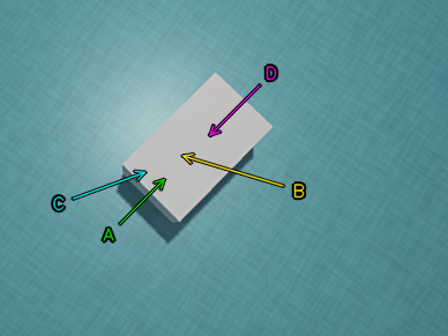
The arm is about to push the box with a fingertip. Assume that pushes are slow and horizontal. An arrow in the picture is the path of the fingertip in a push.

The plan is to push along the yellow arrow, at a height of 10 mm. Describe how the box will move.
It slides along with almost no turn.
